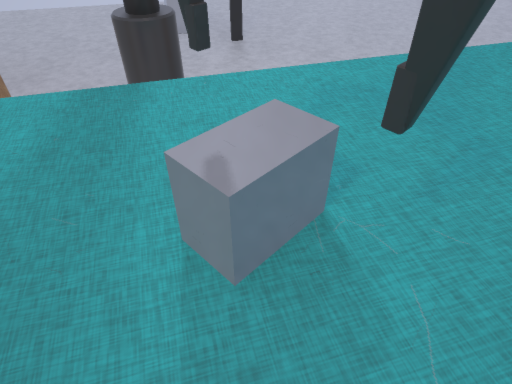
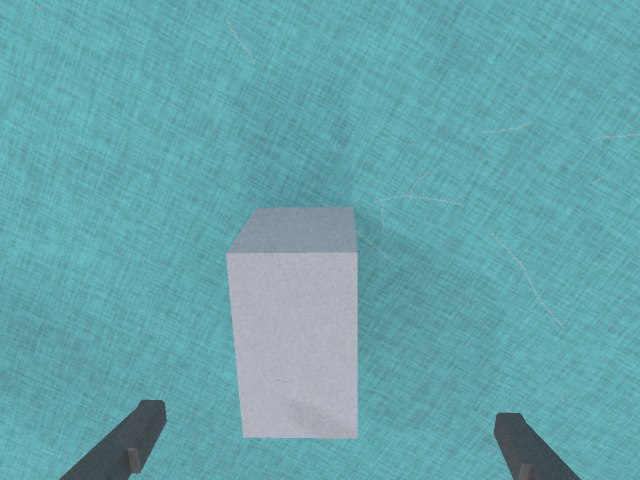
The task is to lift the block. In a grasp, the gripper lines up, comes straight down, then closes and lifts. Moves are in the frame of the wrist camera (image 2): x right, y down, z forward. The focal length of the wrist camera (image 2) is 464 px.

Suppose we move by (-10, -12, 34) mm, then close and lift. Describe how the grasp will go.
It's held firmly, and lifts cleanly.

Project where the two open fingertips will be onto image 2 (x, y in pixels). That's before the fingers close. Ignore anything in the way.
(169, 342) and (428, 350)

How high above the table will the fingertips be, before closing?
54 mm
